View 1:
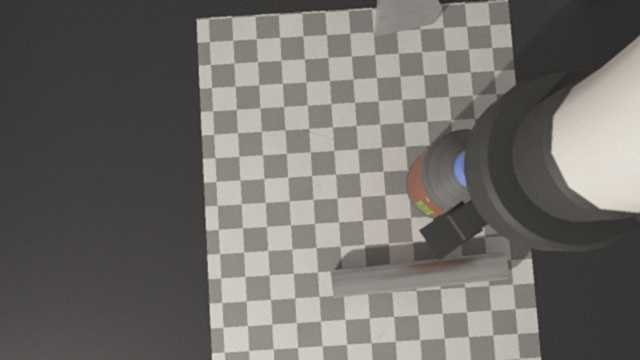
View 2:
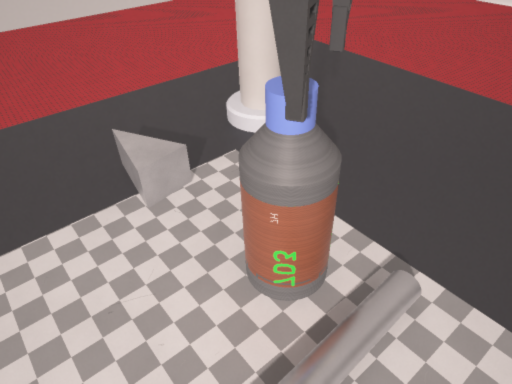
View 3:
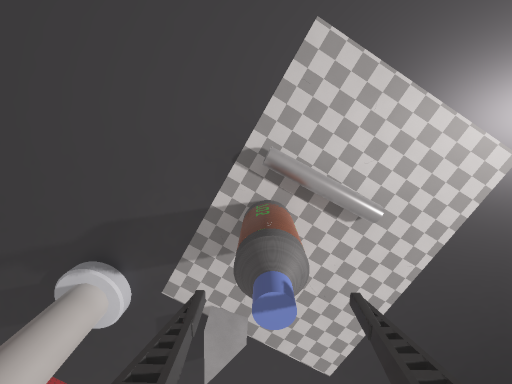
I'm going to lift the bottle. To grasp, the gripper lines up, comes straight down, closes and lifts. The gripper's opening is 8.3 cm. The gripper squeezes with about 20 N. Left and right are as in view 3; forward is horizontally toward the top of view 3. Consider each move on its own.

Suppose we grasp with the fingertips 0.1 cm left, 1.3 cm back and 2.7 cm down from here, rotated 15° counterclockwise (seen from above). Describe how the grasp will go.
It's held firmly, and lifts cleanly.

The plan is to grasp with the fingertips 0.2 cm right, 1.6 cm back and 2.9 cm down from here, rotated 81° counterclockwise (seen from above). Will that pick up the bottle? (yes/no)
yes

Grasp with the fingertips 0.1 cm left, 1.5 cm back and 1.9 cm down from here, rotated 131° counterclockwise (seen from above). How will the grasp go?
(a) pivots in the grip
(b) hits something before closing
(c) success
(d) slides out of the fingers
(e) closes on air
c

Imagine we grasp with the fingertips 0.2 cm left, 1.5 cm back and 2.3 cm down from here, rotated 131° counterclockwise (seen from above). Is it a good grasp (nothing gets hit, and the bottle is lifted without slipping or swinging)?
Yes.

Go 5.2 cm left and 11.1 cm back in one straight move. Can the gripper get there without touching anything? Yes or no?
Yes

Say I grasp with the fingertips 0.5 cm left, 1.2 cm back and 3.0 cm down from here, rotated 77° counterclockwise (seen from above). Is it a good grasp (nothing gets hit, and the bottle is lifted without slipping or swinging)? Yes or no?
Yes

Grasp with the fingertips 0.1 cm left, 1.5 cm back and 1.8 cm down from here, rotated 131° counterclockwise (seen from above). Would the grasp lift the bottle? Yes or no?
Yes

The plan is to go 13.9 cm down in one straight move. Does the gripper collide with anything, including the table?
Yes
